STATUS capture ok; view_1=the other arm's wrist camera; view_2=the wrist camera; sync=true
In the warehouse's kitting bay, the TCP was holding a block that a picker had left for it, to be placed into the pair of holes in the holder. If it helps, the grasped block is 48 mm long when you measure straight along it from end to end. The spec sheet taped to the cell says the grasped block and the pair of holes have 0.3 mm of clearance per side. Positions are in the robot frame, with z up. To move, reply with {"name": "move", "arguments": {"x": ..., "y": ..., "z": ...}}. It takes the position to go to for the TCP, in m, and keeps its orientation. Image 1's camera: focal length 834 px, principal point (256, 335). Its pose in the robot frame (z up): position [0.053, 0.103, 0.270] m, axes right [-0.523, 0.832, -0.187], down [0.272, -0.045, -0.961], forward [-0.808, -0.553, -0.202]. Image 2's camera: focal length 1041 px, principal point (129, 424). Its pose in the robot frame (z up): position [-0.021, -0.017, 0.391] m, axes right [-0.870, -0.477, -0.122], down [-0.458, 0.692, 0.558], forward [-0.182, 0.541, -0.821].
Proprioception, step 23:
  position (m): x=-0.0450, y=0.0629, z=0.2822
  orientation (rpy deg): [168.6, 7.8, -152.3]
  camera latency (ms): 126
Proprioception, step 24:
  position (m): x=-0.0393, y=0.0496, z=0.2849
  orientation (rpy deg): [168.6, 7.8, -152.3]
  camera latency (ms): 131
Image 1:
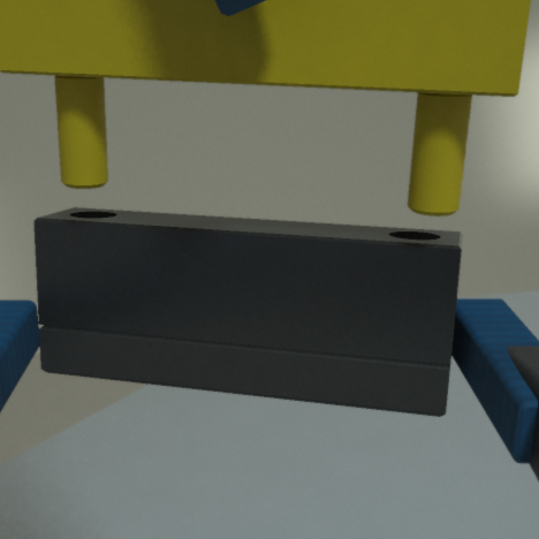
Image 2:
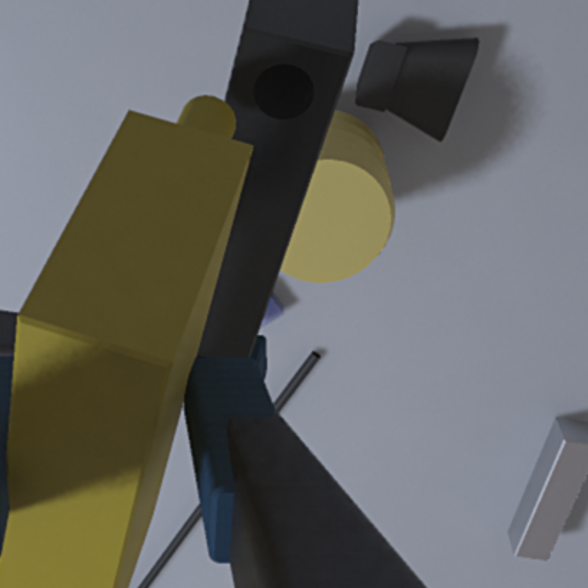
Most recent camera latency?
131 ms

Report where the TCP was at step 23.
x=-0.0450, y=0.0629, z=0.2822

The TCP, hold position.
{"name": "move", "arguments": {"x": -0.0393, "y": 0.0496, "z": 0.2849}}
